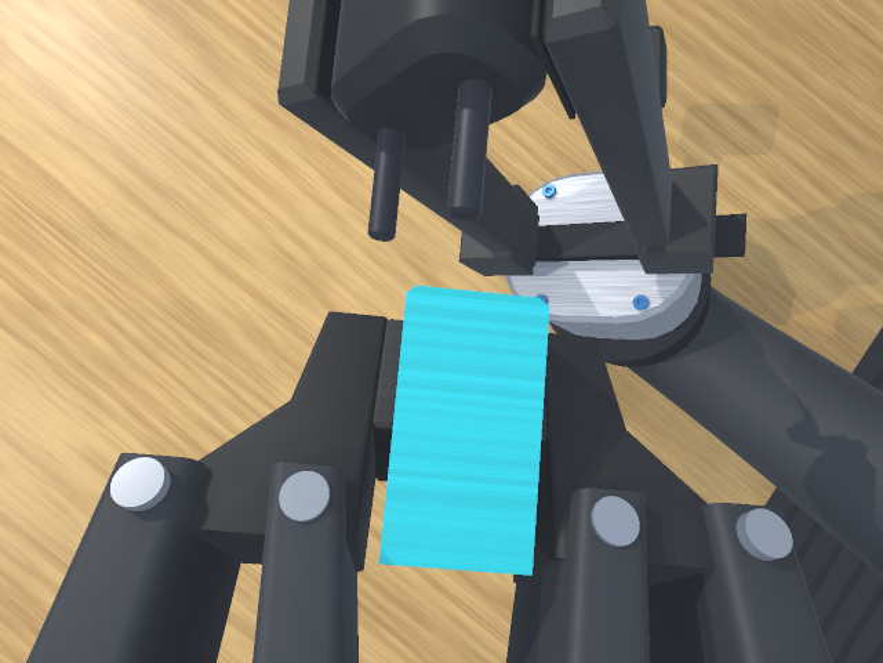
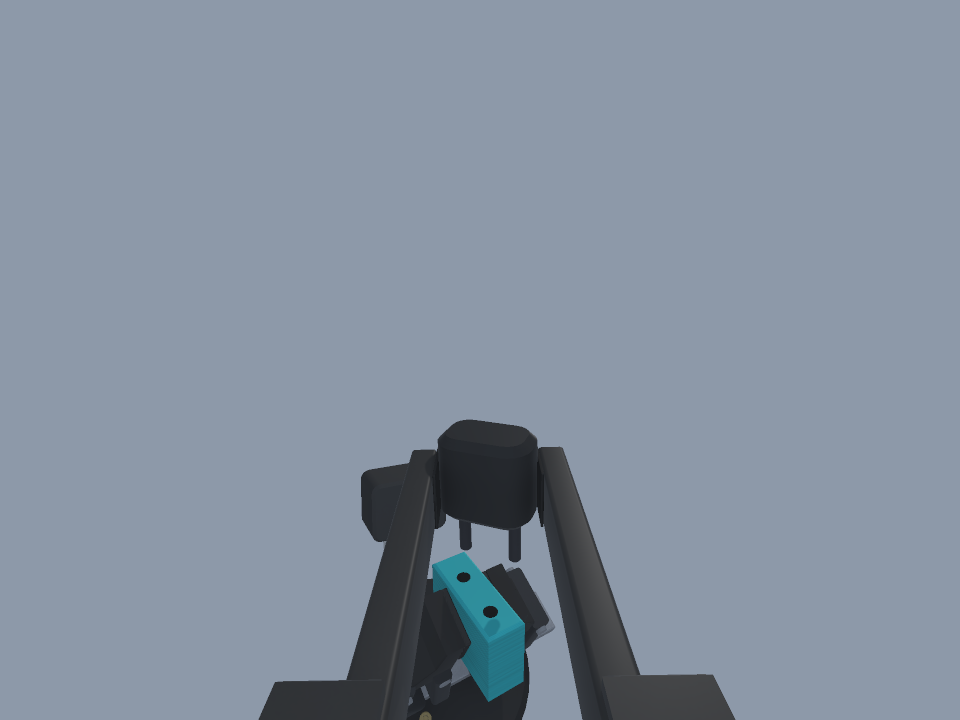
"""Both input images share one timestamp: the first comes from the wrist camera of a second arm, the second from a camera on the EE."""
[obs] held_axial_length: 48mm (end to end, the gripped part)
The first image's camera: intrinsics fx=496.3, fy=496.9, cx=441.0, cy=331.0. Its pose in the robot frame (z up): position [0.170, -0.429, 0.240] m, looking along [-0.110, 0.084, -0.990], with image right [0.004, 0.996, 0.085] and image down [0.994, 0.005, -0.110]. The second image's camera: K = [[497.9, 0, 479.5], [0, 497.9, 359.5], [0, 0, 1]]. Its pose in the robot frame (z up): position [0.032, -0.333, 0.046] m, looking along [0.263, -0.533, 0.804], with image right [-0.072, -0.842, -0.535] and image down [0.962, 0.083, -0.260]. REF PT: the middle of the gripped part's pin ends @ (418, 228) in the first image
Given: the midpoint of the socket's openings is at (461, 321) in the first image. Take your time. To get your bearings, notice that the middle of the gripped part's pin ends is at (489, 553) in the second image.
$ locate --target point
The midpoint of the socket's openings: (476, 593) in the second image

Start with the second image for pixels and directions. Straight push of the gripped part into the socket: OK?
Not yet. Turn the gripped part 37 degrees clockwise, as seen from its back end. Shift the gripped part 5 mm left and 7 mm towards the camera. Then slide it straight in.
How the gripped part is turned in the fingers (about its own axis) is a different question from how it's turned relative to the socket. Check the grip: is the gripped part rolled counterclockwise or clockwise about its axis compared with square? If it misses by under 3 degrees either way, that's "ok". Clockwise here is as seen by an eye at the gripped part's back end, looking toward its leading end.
Clockwise
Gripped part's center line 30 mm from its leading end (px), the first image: (437, 30)
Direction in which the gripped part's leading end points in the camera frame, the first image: [-0.09, 0.99, -0.09]
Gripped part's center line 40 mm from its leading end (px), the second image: (487, 454)
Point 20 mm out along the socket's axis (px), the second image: (475, 547)
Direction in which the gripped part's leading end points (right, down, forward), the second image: [0.03, 0.96, 0.29]
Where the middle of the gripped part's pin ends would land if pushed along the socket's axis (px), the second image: (489, 580)
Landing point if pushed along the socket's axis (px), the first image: (409, 312)
